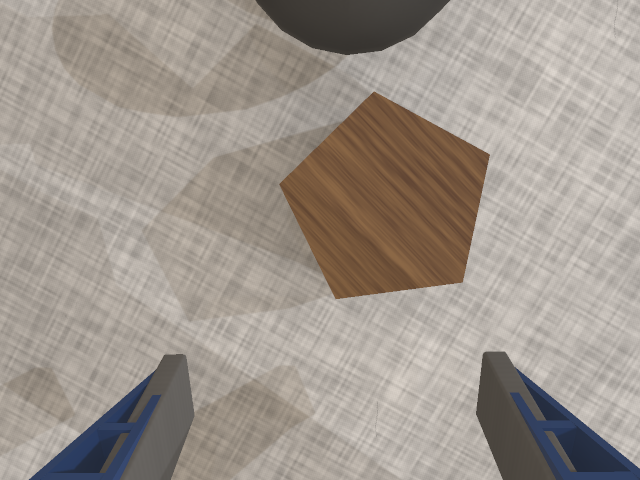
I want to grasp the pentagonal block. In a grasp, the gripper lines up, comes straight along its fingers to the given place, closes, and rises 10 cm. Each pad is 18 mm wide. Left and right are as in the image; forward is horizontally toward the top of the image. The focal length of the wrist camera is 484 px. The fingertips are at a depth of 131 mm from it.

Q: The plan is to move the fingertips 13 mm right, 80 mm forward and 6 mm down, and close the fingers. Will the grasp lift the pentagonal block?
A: No

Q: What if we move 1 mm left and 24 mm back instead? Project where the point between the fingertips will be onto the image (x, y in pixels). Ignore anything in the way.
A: (331, 467)

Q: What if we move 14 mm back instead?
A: (333, 432)
